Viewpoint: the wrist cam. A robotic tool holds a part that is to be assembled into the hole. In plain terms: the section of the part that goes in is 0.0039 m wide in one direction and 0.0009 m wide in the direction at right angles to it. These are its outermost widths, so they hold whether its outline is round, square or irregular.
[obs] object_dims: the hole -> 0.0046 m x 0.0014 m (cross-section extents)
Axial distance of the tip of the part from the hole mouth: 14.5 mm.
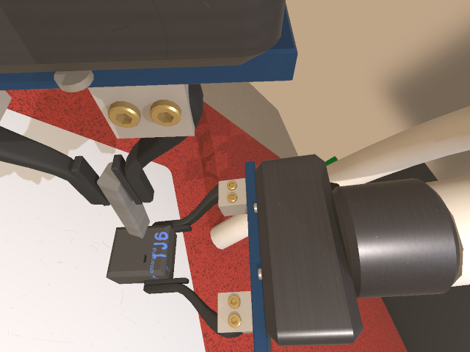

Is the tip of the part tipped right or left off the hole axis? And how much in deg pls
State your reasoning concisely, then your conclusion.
Tip at (143, 234)
50 mm back along its center line: (118, 186)
If it were straight, that would be at (95, 184)
The difference has a component of 23.2 px right
At about 2.87 px/mm, that's 23.2 / 2.87 = 8.1 mm
Its rear end leans asin(8.1 / 50) = 9° that way, so its tip points left
Final answer: left, 9°
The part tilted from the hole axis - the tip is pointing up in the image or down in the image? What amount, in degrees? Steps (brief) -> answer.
Tip at (143, 234)
50 mm back along its center line: (118, 186)
If it were straight, that would be at (95, 184)
The difference has a component of 1.9 px down in the image
At about 2.64 px/mm, that's 1.9 / 2.64 = 0.7 mm
Its rear end leans asin(0.7 / 50) = 1° that way, so its tip points up in the image
Final answer: up, 1°
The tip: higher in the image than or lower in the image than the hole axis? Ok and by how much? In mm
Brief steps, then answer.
Tip at (143, 234), hole at (145, 258)
Gap along the axis ≈ 14.5 mm
Pushed straight in, it lands at (152, 244)
Its miss has a component of 14.3 px up in the image
Scale that way ≈ 1.9 px/mm
Offset = 14.3 / 1.9 = 7.5 mm
Final answer: higher, 7.5 mm
